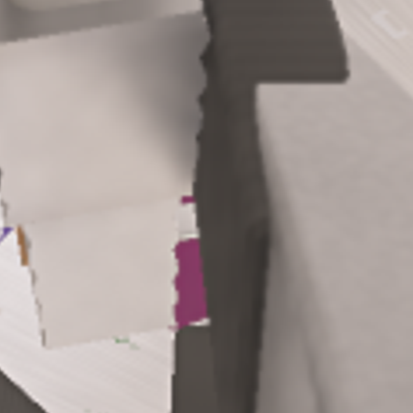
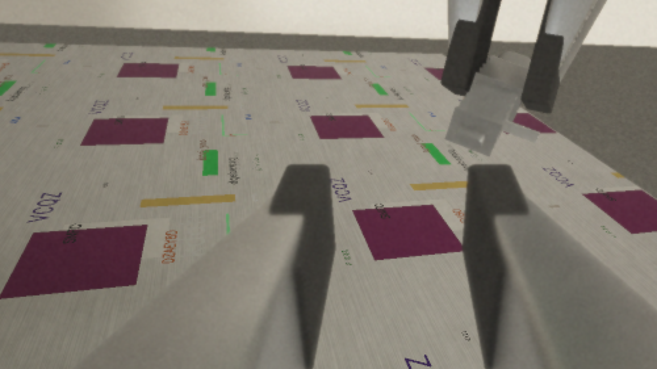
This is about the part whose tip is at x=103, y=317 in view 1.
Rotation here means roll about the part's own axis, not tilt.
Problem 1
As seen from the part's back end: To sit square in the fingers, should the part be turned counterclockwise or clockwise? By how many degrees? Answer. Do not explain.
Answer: 10° clockwise
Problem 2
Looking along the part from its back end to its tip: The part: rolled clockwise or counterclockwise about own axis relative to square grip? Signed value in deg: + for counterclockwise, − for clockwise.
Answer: 10
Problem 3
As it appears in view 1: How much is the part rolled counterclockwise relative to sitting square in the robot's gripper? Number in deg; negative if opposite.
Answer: 10
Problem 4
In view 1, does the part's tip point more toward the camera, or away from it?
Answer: Away
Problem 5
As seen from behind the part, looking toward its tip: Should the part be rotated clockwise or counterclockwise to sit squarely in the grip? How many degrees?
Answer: 10° clockwise
